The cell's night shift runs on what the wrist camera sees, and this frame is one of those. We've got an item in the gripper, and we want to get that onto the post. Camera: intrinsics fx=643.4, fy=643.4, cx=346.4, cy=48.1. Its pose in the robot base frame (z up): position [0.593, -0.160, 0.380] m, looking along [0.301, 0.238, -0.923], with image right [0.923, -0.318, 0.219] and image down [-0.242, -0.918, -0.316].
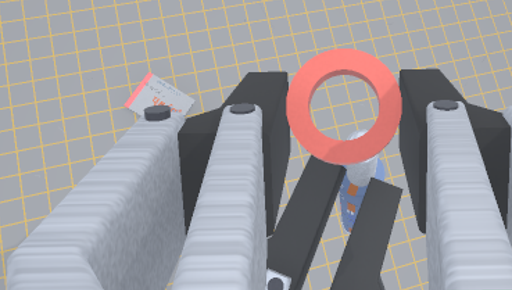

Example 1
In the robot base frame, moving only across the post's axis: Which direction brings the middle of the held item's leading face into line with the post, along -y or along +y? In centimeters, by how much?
0.41 cm -y
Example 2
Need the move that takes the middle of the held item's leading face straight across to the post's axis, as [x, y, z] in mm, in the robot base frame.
[3.2, -4.1, 1.2]
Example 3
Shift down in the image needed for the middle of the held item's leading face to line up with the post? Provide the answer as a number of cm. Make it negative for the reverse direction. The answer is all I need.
0.29
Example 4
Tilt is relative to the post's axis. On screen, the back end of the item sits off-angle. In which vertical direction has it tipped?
Down
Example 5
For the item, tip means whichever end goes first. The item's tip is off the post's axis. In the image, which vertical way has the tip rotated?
Up
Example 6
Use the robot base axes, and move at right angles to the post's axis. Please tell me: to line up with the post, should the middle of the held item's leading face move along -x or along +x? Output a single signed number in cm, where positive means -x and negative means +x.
-0.32
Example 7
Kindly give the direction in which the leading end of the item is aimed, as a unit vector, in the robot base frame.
[0.25, 0.00, -0.97]
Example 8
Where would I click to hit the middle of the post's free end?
(362, 144)
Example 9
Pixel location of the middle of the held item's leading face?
(344, 108)
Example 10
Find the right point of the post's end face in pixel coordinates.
(375, 144)
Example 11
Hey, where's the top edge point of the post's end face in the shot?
(362, 132)
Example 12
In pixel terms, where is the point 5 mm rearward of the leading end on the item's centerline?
(344, 105)
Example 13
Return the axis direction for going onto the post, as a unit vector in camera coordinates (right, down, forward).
[0.01, 0.39, 0.92]
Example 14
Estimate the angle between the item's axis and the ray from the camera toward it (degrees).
9.1
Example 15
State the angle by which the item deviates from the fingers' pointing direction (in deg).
27.7
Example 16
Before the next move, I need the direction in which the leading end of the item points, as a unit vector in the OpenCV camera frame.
[0.01, 0.25, 0.97]
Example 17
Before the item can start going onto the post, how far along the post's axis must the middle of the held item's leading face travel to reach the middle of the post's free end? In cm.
Hard to tell when looking along the axis: roughly 1.10 to 3.00 cm. A side view would settle it.
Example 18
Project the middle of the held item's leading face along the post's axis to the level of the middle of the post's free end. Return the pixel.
(345, 134)
